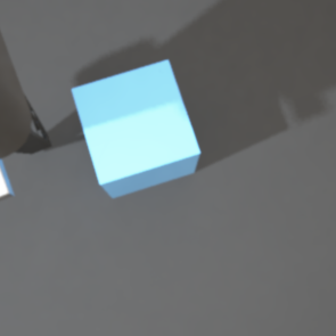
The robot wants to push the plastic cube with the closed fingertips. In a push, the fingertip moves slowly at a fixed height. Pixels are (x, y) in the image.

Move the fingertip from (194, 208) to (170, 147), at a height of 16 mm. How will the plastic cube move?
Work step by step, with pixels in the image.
In the image, it goes mostly up.
The center of mass is at (138, 134). Projected to the push's height, it's at (139, 138).
The push's line passes right of the center of mass.
Pushing up, right of the center of mass, turns it counterclockwise.
Answer: It slides, and turns counterclockwise by about 20° (seen from above).
